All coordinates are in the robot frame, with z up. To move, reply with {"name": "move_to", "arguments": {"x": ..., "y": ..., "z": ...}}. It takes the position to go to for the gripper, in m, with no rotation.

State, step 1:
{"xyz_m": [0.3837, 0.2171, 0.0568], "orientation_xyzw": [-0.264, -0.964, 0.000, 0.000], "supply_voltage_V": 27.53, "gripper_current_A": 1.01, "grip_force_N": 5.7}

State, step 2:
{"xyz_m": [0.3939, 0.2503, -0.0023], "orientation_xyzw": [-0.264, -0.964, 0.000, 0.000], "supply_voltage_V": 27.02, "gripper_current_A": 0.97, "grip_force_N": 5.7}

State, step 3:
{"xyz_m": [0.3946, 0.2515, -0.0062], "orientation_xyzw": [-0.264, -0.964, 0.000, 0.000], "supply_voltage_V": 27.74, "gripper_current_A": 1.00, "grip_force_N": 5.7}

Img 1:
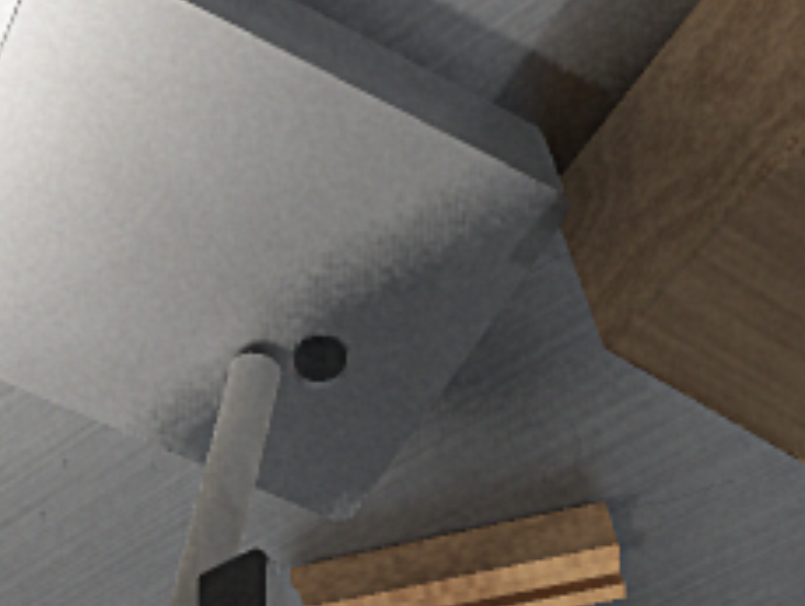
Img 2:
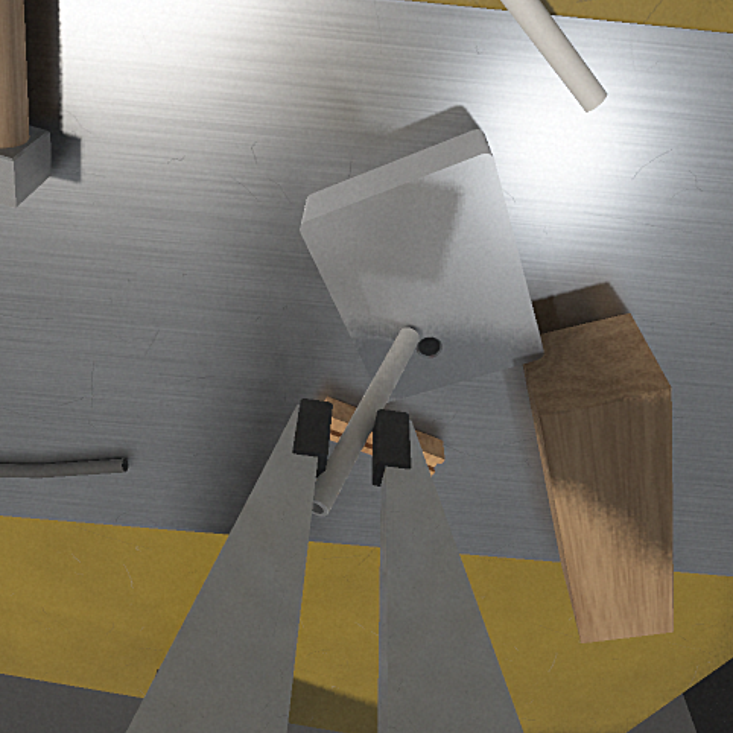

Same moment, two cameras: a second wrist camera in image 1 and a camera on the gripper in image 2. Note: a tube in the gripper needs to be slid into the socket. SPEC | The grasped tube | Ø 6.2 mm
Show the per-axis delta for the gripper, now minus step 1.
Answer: [0.0109, 0.0344, -0.0630]
